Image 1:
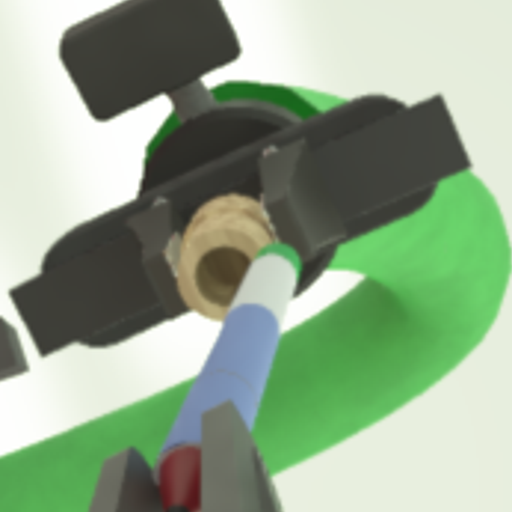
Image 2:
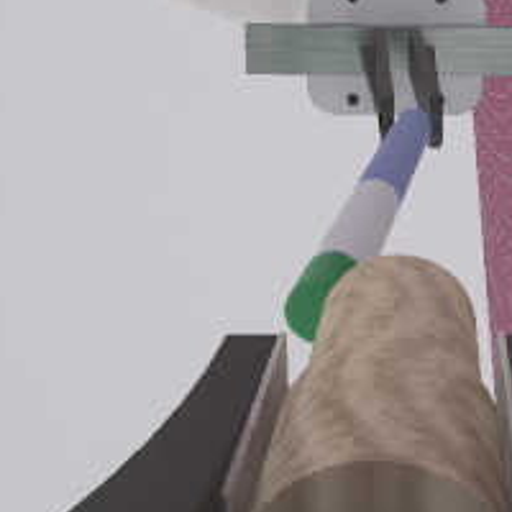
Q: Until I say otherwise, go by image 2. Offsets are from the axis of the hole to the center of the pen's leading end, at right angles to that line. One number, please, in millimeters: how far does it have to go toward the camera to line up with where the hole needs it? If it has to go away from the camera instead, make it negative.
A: +4 mm
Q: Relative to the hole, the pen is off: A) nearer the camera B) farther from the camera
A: B
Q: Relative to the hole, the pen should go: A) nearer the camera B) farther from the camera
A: A
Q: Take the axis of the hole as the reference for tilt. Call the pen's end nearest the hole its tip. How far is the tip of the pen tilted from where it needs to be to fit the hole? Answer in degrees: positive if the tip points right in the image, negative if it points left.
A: -5°
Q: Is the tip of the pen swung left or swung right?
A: It's swung left.
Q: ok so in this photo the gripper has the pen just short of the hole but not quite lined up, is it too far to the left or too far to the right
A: too far to the left
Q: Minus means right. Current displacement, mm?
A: 11 mm
